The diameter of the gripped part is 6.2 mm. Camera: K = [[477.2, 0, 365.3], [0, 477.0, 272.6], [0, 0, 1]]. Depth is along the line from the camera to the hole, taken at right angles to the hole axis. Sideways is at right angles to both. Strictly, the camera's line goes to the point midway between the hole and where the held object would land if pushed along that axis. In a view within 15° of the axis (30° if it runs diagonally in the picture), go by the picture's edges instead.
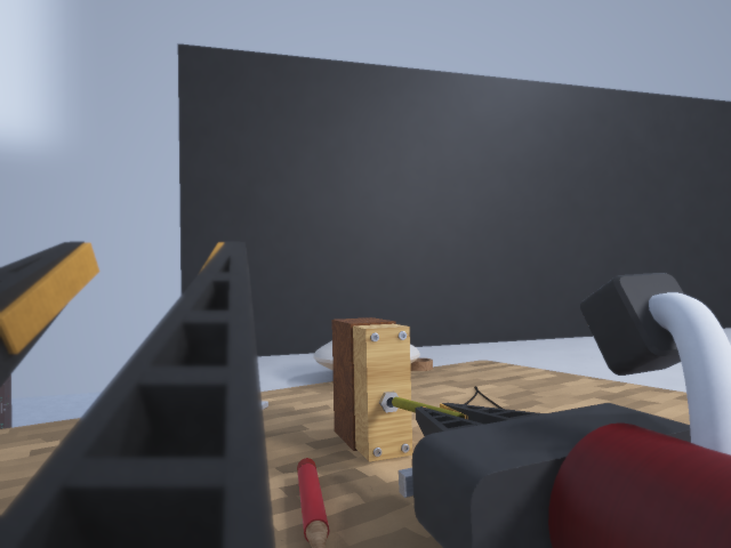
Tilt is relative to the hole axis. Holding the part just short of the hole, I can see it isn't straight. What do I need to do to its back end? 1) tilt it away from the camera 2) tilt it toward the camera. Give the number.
2
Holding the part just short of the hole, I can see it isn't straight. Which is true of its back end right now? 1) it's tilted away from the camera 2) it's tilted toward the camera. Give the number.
1
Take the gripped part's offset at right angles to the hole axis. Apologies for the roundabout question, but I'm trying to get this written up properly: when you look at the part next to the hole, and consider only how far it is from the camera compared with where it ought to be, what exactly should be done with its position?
Move it farther from the camera
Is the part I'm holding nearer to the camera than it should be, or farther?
It's nearer than it should be.
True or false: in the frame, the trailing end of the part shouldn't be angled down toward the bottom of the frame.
False
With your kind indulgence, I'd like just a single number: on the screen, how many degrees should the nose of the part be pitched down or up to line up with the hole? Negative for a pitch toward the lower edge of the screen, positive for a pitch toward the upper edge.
+8°
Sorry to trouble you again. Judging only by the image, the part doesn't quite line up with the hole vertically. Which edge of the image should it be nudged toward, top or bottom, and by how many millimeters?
Bottom, 2 mm
